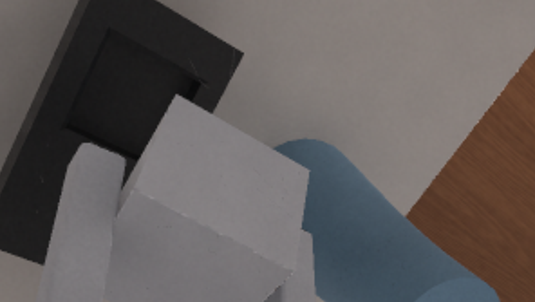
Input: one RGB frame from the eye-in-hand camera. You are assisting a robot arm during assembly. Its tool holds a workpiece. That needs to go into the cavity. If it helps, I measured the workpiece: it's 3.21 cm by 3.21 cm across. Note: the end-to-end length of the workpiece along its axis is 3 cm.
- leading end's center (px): [210, 181]
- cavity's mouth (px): [135, 106]
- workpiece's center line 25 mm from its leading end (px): [184, 261]
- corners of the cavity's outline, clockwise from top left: [111, 33], [202, 84], [157, 171], [65, 129]
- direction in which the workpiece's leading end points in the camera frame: [0.17, -0.70, 0.69]
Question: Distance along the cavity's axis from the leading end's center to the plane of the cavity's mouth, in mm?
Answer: Hard to tell from nearly end-on: about 67 to 89 mm. A look from the side would settle it.
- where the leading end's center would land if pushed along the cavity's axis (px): [150, 108]
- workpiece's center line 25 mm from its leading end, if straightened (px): [244, 221]
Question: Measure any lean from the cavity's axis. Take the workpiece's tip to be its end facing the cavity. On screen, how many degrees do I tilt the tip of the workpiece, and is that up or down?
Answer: 20.5°, down
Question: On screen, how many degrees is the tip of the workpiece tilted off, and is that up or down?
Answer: 20.5°, up
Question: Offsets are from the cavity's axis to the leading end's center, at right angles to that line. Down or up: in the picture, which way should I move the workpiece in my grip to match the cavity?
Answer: up
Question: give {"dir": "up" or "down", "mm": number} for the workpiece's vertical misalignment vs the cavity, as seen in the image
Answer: {"dir": "down", "mm": 1.1}
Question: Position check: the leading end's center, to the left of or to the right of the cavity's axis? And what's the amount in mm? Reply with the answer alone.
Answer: right, 4.9 mm
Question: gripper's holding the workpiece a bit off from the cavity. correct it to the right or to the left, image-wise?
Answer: to the left
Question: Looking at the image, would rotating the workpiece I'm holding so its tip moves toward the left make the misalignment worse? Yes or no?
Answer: No
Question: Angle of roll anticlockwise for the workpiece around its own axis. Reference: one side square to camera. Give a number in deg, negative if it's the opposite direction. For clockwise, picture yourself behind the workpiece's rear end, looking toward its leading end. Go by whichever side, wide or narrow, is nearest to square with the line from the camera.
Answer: -13.5
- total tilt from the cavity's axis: 33.9°
